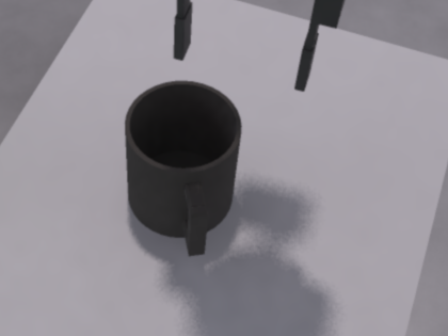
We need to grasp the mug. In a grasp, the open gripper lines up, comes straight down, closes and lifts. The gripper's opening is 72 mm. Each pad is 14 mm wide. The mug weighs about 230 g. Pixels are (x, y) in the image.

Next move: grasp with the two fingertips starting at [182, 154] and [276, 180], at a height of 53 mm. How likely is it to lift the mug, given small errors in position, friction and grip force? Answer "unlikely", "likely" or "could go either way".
likely
